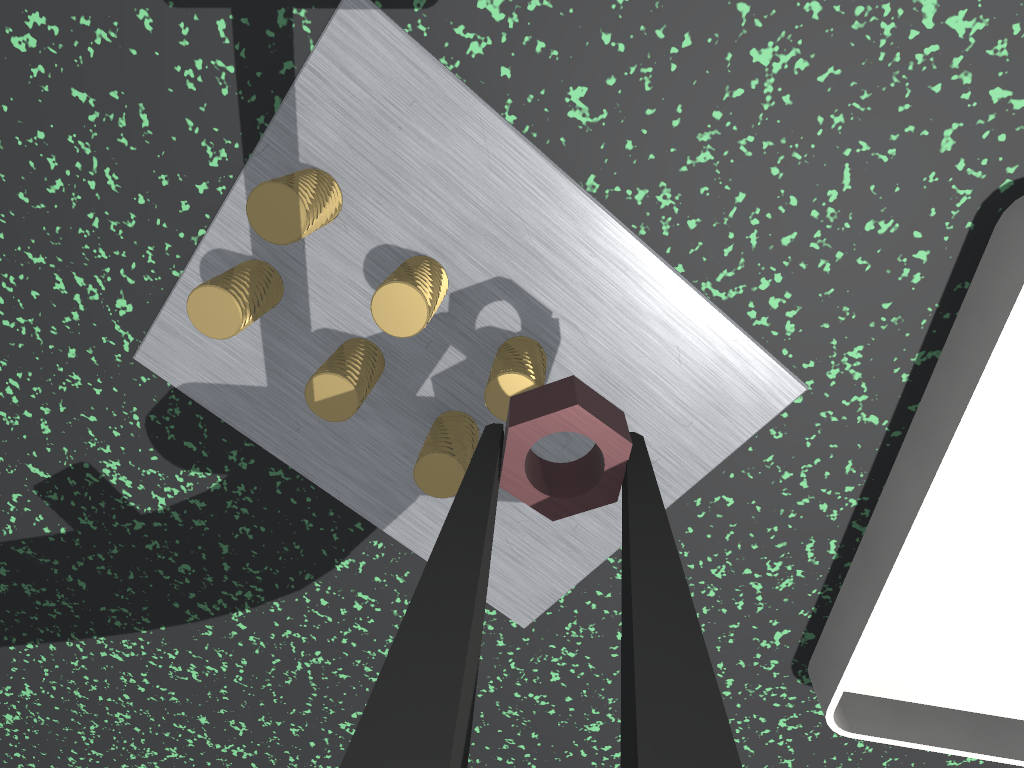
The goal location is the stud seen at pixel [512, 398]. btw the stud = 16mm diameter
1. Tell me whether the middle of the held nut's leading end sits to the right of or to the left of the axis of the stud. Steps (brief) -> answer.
Leading end at (561, 432), stud at (512, 398)
Gap along the axis ≈ 25.5 mm
Pushed straight on, it lands at (564, 385)
Its miss has a component of 49.4 px to the right
Scale that way ≈ 3.77 px/mm
Offset = 49.4 / 3.77 = 13.1 mm
Answer: right

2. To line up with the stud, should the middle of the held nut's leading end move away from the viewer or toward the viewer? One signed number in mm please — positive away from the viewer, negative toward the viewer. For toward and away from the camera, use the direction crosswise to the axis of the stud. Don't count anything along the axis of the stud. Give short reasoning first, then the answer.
Leading end at (561, 432), stud at (512, 398)
Gap along the axis ≈ 25.5 mm
Pushed straight on, it lands at (564, 385)
Its miss has a component of 20.9 px toward the viewer
Scale that way ≈ 3.4 px/mm
Offset = 20.9 / 3.4 = 6.1 mm
Answer: 6.1

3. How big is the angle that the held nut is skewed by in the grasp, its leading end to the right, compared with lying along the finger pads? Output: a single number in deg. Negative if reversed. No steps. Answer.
-5

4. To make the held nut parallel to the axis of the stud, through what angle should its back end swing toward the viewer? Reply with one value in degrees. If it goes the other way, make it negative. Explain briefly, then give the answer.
If it were straight, the held nut would be seen about 29° from end-on
It's seen about 31° from end-on
Its back end leans 31 - 29 = 2° away from the viewer, so its leading end points toward the viewer
Answer: 2

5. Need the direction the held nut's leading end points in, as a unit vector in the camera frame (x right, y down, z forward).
[0.02, -0.45, 0.89]

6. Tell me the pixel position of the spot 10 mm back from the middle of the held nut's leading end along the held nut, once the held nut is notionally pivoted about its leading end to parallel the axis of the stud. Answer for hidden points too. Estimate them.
(560, 454)
